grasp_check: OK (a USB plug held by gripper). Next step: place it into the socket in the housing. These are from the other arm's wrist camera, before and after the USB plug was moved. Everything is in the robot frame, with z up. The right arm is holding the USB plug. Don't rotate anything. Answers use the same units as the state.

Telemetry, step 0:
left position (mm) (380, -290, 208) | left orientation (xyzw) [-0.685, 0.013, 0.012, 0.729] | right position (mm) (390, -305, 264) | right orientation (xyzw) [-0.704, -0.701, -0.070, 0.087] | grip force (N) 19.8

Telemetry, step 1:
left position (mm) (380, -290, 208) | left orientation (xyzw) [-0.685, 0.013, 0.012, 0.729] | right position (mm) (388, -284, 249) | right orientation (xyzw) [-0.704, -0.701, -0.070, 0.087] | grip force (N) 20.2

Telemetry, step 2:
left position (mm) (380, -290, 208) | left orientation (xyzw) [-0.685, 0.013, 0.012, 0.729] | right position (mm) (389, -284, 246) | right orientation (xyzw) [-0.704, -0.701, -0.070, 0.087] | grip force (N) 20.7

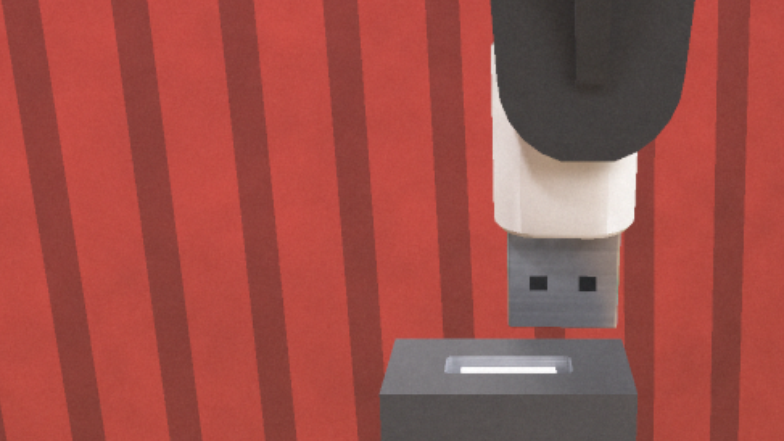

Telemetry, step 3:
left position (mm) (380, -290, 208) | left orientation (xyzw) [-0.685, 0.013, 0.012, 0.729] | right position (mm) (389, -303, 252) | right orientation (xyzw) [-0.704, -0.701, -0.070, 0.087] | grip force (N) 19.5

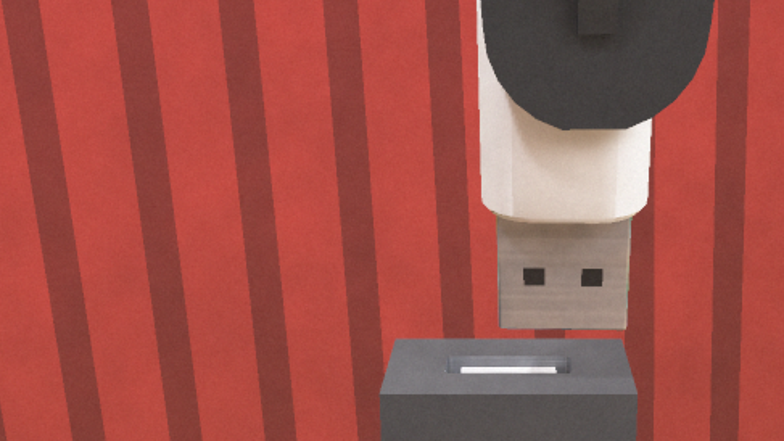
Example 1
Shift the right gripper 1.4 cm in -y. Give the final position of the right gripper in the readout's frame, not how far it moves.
(389, -317, 252)
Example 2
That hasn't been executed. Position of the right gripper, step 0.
(390, -305, 264)
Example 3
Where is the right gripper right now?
(389, -303, 252)
